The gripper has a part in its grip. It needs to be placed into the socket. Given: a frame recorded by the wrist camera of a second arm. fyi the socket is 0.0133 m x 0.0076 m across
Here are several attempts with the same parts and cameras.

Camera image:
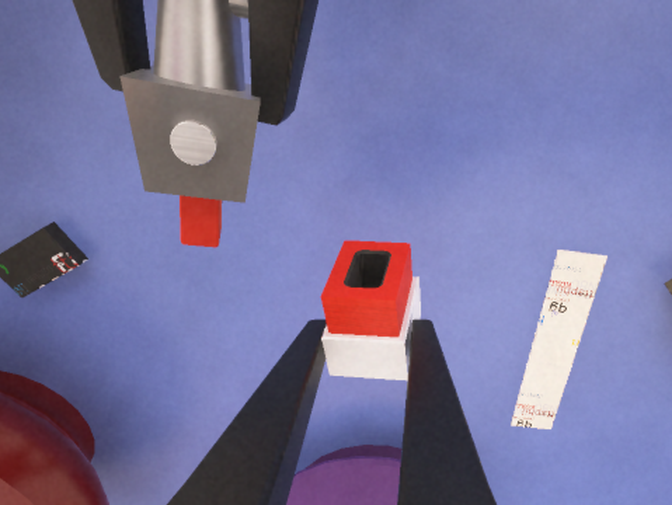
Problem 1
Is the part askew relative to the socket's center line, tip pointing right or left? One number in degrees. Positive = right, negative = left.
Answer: -17
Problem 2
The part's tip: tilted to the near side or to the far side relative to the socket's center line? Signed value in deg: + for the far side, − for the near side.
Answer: -12
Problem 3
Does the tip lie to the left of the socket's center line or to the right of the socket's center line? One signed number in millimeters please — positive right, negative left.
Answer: -30.0
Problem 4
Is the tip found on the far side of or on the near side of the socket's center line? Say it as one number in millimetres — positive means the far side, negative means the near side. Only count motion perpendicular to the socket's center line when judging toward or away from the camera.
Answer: -7.6
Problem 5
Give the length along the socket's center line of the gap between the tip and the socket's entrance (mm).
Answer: 19.6

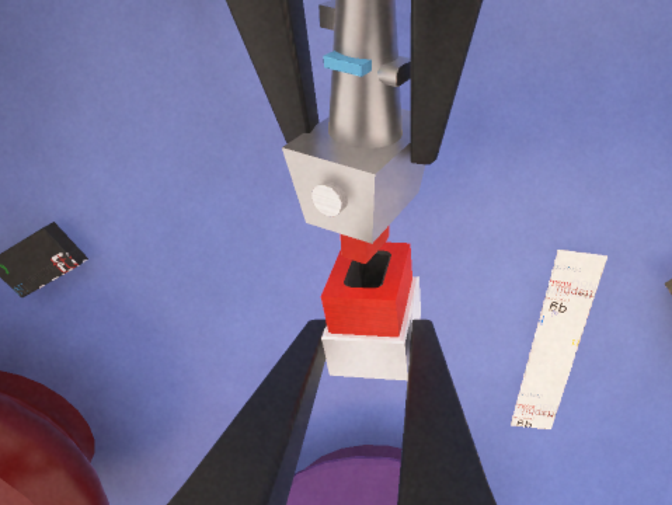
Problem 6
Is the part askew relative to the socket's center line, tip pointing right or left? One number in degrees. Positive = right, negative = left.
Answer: -6
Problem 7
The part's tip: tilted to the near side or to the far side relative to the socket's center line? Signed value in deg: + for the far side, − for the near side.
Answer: 2
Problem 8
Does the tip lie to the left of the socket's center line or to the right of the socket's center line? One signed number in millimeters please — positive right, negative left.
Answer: 0.1
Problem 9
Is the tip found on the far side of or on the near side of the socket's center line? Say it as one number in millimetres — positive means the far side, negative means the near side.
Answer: -2.1
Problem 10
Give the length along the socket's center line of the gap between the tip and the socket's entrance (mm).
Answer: 7.1

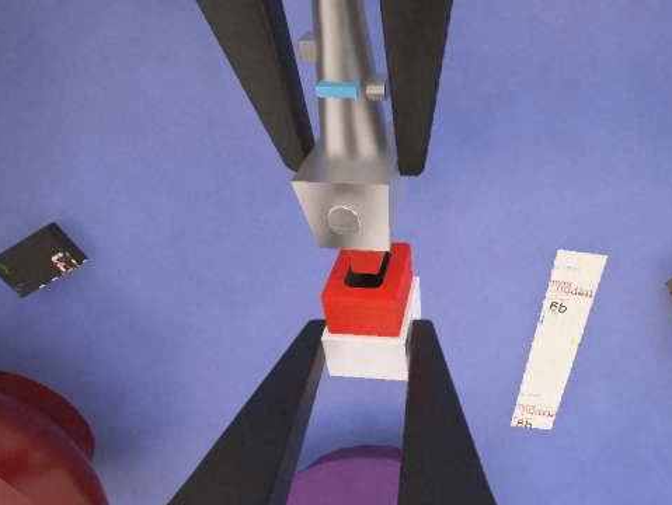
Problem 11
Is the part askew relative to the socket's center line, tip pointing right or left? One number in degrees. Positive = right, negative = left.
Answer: 0
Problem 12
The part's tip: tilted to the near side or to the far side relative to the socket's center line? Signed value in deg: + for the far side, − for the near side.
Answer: 0
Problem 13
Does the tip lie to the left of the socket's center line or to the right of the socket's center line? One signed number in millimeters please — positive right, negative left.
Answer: 0.8
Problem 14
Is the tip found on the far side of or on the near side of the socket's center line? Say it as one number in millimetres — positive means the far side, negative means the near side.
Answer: 0.0
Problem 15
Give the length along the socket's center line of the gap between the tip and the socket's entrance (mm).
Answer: 2.5

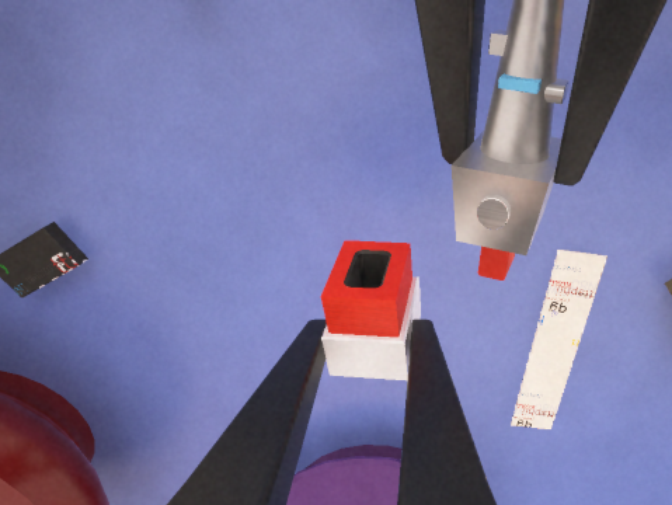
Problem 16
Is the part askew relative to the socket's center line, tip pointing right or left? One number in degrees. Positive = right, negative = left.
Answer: -5
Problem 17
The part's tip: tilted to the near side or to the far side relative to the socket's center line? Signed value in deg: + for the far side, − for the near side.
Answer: -6
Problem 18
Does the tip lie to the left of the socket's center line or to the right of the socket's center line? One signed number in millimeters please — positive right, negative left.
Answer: 28.9
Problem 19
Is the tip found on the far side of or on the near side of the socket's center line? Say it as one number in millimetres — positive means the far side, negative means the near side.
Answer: -3.6
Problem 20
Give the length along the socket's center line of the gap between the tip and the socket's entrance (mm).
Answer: 2.0
